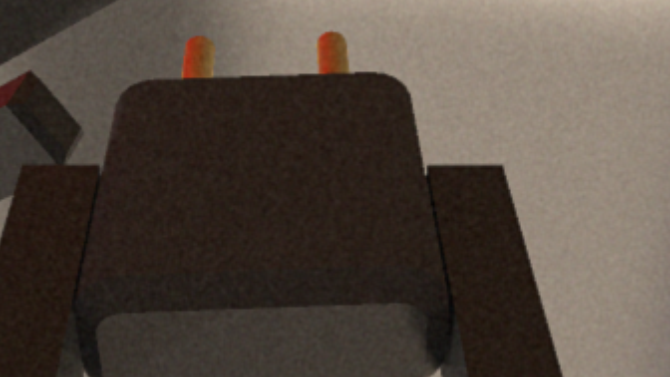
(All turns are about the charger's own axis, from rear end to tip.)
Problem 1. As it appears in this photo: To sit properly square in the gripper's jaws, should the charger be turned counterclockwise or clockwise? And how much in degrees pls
clockwise, 3°
